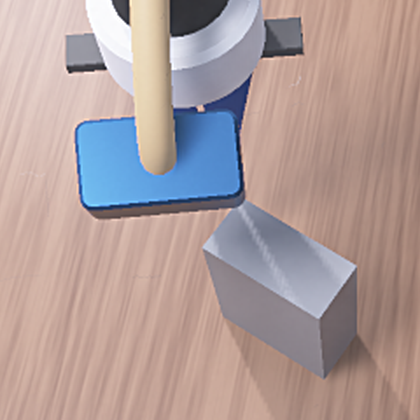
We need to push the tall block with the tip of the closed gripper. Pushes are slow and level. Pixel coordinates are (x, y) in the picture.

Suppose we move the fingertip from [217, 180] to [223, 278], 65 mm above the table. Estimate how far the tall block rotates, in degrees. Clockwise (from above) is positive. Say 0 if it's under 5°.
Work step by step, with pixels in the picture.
In the picture, it goes mostly down.
The center of mass is at [284, 293]. Projected to the push's height, it's at [282, 278].
The push's line passes left of the center of mass.
Pushing down, left of the center of mass, turns it counterclockwise.
Answer: -21
